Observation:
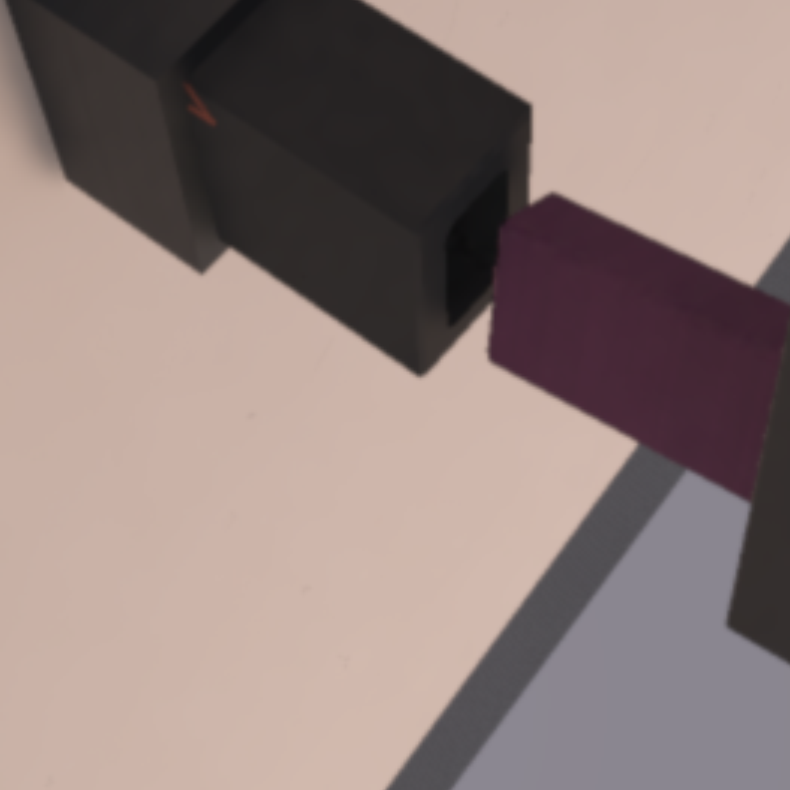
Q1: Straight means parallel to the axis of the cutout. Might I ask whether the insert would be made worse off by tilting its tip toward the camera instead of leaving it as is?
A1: No
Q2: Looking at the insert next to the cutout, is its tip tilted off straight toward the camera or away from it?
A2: Its tip is tilted off away from the camera.
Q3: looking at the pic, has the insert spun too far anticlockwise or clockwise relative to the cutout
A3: clockwise
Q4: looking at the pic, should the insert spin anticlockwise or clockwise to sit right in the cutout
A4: anticlockwise
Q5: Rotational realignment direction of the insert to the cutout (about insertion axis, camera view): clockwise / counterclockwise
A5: counterclockwise
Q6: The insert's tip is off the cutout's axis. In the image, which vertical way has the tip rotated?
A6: Down
